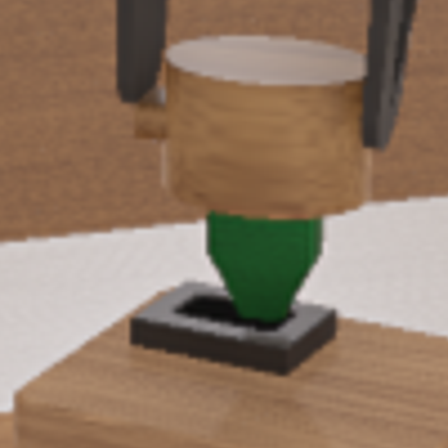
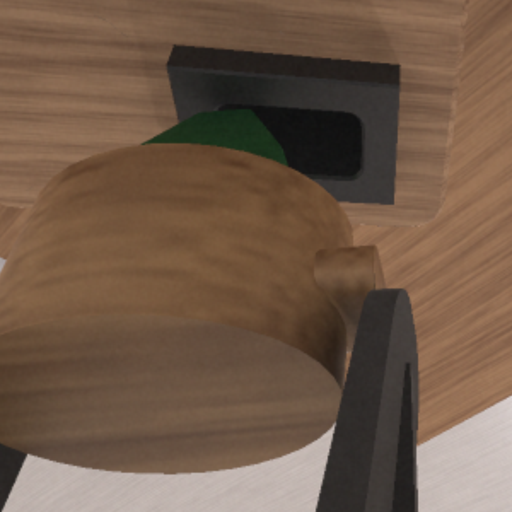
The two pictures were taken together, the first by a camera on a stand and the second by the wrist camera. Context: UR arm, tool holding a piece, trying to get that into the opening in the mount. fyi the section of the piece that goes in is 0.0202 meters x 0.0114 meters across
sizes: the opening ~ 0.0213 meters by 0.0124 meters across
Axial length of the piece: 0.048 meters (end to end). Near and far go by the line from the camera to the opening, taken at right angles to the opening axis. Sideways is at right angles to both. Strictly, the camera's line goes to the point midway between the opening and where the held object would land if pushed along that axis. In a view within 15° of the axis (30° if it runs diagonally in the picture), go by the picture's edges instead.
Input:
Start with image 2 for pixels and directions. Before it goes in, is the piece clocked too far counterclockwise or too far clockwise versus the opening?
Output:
counterclockwise
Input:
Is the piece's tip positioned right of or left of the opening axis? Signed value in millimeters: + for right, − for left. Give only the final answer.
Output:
-9.2
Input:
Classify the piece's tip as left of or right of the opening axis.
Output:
left
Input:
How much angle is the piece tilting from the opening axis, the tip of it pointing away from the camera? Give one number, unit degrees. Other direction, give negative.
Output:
0
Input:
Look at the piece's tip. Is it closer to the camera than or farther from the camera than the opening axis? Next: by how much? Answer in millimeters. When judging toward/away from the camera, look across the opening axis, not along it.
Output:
closer, 2.7 mm
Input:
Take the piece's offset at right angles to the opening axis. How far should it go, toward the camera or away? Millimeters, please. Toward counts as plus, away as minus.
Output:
-2.7 mm
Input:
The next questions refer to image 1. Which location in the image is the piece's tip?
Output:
(263, 314)
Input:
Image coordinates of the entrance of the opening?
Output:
(235, 312)
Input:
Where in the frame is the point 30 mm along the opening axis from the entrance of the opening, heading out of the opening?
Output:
(237, 158)
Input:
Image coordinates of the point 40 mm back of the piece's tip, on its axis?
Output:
(268, 105)
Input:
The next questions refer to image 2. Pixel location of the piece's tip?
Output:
(228, 123)
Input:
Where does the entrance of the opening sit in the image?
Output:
(291, 144)
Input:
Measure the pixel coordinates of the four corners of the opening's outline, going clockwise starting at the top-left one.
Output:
(213, 104), (361, 115), (361, 179), (224, 171)
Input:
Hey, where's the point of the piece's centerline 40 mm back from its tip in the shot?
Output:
(172, 342)
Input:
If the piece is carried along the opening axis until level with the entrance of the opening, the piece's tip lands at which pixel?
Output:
(231, 113)
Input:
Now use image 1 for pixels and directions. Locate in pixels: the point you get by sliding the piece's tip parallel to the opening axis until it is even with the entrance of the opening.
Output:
(263, 328)
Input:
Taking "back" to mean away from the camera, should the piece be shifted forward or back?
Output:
back
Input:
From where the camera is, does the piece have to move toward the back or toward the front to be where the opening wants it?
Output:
back
